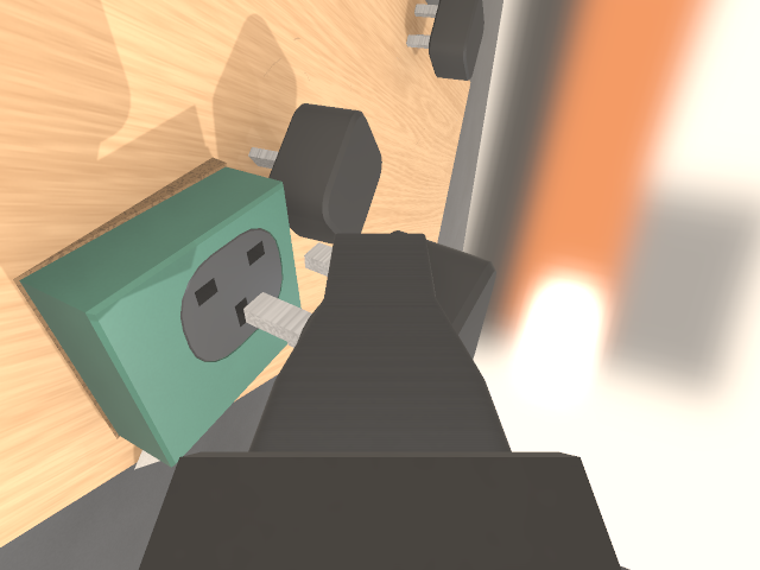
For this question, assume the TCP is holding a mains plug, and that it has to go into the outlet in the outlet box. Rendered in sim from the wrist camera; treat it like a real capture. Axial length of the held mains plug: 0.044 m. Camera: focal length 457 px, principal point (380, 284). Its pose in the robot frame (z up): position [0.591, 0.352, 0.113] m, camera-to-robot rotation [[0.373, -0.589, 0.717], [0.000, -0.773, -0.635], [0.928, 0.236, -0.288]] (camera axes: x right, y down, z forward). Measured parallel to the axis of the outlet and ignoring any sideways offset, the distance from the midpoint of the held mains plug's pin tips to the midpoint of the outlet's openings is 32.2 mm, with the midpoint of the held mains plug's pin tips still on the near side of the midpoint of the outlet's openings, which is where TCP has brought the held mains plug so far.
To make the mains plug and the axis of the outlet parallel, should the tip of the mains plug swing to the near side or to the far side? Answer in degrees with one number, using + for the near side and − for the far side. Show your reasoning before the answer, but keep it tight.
Tip at (287, 307)
10 mm back along its center line: (321, 322)
If it were straight, that would be at (321, 321)
The difference has a component of 0.7 px to the far side
At about 1.86 px/mm, that's 0.7 / 1.86 = 0.4 mm
Its rear end leans asin(0.4 / 10) = 2° that way, so its tip points to the near side
Answer: -2

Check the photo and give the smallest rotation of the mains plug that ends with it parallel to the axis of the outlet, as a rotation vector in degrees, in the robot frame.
[-3, 0, 0]

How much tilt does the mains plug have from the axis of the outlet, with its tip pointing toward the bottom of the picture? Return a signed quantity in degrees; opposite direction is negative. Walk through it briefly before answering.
Tip at (287, 307)
10 mm back along its center line: (321, 322)
If it were straight, that would be at (321, 321)
The difference has a component of 1.5 px toward the bottom of the picture
At about 4.19 px/mm, that's 1.5 / 4.19 = 0.4 mm
Its rear end leans asin(0.4 / 10) = 2° that way, so its tip points toward the top of the picture
Answer: -2

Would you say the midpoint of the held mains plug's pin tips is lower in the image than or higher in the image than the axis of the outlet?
Higher

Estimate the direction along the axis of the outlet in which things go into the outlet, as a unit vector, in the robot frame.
[0.10, 0.00, -0.99]

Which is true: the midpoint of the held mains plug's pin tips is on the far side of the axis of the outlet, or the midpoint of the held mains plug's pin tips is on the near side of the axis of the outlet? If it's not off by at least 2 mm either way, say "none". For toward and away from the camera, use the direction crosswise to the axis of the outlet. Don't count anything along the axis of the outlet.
Near side

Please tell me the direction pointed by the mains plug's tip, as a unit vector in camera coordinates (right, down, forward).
[-0.88, -0.34, 0.33]

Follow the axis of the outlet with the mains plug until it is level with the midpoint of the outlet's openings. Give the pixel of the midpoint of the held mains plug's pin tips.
(191, 270)

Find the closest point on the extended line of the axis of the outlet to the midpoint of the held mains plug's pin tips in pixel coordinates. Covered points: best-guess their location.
(323, 328)
